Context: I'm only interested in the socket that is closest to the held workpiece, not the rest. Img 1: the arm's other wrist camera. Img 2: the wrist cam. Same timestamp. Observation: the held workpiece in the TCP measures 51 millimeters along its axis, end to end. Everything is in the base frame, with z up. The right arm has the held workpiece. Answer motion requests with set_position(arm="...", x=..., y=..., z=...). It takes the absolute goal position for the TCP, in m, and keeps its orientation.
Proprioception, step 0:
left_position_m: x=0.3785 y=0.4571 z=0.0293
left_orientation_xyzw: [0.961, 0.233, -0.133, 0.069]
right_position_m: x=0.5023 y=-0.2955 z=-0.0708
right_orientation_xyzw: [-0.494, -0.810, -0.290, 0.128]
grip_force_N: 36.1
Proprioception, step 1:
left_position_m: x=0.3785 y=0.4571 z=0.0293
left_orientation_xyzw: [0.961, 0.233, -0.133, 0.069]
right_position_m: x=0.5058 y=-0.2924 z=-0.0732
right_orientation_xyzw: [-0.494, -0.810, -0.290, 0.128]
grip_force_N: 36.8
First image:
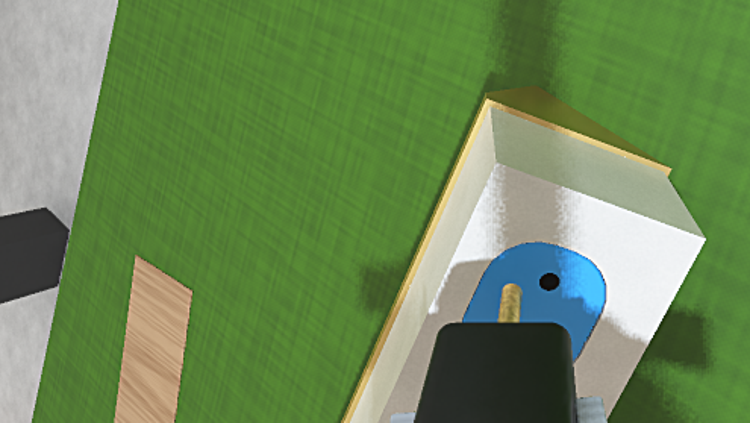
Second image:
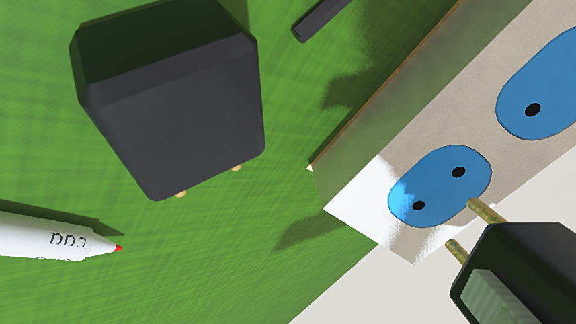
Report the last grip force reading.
36.8 N
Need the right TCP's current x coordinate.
0.5058
